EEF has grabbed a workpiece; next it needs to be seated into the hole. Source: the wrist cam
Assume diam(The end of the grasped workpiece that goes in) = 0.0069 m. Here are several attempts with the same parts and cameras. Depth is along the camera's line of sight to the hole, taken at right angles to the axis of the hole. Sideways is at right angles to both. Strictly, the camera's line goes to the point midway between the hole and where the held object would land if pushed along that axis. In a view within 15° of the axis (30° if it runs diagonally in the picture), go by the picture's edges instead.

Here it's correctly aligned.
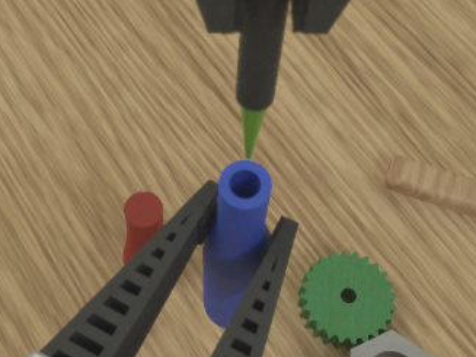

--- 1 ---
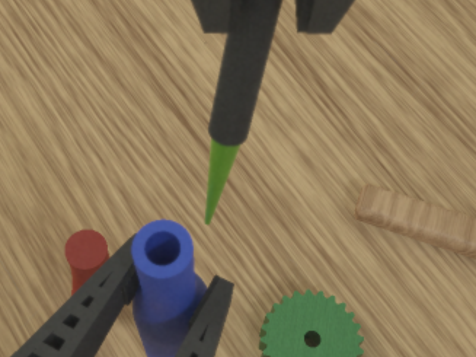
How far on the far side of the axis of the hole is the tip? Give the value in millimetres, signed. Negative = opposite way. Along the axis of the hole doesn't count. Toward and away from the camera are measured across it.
5
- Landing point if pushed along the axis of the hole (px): x=207, y=226
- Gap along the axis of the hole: 3 mm

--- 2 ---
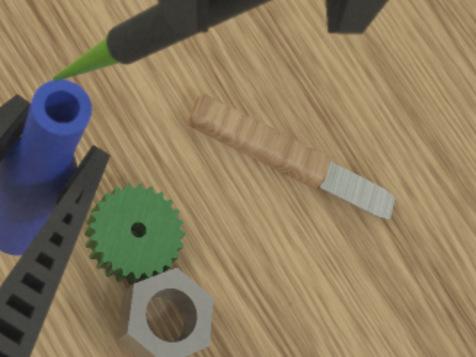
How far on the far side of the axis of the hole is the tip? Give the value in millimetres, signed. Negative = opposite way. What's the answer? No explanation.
5
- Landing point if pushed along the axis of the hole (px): x=53, y=84
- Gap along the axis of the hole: 4 mm

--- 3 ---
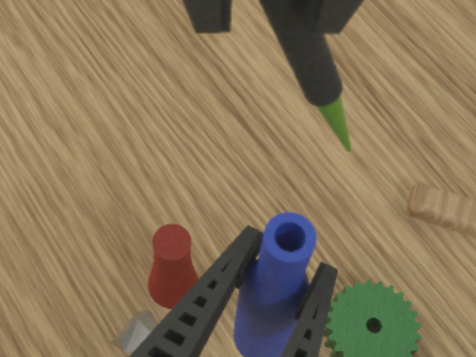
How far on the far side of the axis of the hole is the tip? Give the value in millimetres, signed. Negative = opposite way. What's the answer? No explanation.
17
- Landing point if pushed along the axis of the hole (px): x=332, y=194
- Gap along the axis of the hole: 29 mm

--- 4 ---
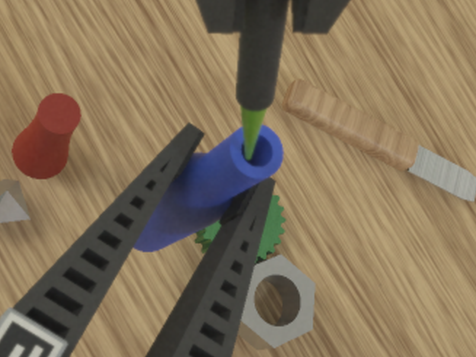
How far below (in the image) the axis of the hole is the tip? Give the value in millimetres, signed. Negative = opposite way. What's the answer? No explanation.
2
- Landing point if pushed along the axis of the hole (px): x=247, y=157
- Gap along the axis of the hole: 1 mm

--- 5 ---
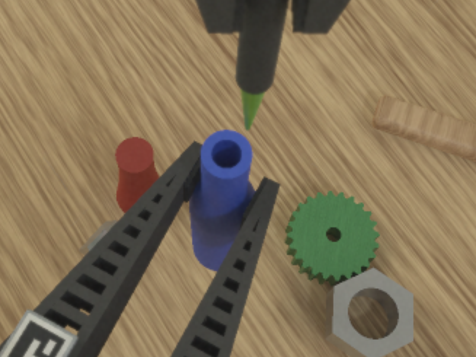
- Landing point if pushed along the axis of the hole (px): x=243, y=154
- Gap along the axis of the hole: 21 mm

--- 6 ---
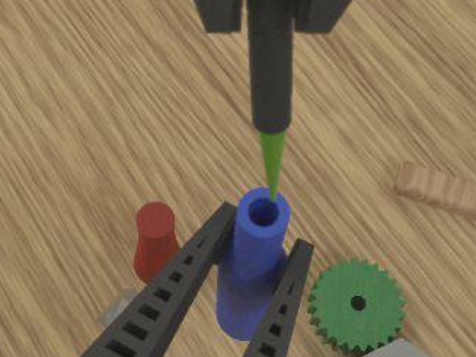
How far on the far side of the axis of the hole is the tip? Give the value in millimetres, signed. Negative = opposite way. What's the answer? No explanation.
-5
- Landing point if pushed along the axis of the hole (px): x=266, y=229
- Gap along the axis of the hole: 23 mm

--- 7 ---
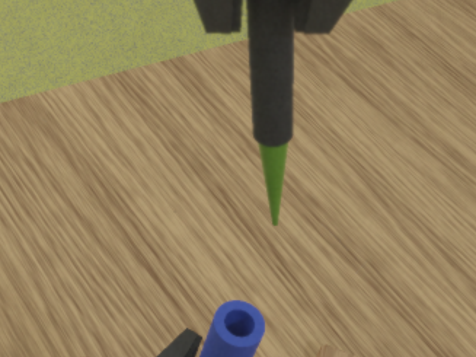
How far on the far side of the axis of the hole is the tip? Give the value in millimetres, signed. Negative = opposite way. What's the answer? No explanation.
1
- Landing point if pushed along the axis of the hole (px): x=237, y=317
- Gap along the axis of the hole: 44 mm
